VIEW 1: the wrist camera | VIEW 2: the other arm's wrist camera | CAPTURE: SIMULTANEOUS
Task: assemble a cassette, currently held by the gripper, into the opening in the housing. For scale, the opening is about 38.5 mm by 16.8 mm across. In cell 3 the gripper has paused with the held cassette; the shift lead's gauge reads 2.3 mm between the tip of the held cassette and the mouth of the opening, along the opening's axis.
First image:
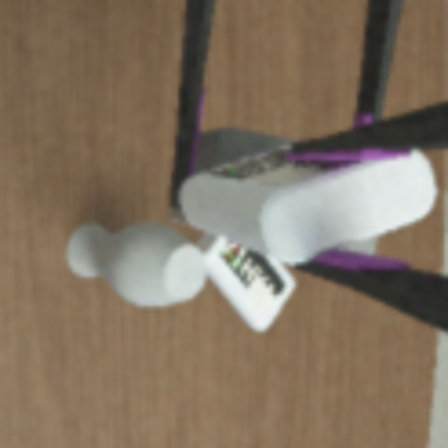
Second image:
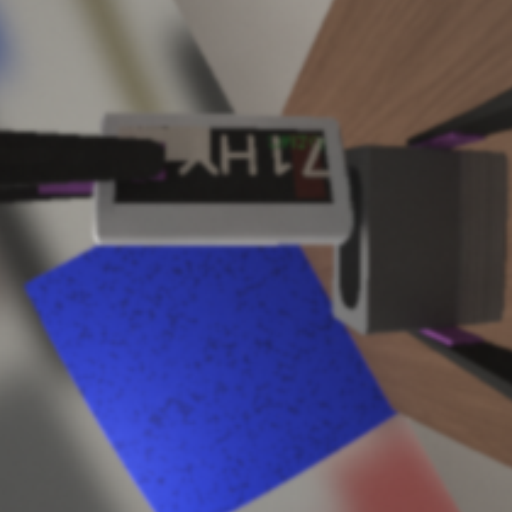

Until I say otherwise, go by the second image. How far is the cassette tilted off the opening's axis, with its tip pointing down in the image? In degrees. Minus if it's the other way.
0
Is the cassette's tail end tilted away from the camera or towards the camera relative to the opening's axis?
away
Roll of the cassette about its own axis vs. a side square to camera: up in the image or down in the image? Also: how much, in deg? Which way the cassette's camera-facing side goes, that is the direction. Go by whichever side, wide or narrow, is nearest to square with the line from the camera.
up, 29 degrees
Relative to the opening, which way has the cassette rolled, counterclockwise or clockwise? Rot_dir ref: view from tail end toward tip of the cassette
counterclockwise
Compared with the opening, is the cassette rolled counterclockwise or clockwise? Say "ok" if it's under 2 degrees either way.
counterclockwise
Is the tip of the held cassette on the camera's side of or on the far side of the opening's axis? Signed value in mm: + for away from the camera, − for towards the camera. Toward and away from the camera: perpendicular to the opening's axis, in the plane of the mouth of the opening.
+0.6
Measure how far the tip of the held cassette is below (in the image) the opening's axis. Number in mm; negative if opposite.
-15.5
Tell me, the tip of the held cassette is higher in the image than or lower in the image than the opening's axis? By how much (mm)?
higher, 15.5 mm
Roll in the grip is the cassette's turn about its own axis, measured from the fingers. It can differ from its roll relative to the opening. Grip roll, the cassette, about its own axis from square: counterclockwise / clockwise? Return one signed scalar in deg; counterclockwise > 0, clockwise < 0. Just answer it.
+18
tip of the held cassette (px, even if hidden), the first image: (247, 186)
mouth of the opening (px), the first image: (301, 192)
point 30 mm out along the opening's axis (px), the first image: (351, 195)
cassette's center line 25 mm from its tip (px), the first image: (281, 192)
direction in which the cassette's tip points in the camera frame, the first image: [-0.18, -0.07, 0.98]
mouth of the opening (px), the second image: (349, 237)
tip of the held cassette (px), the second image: (340, 178)
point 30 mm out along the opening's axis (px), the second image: (236, 239)
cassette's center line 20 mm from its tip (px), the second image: (265, 177)
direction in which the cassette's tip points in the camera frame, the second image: [0.97, 0.00, 0.24]
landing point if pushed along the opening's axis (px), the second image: (348, 179)
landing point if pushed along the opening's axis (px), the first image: (244, 186)
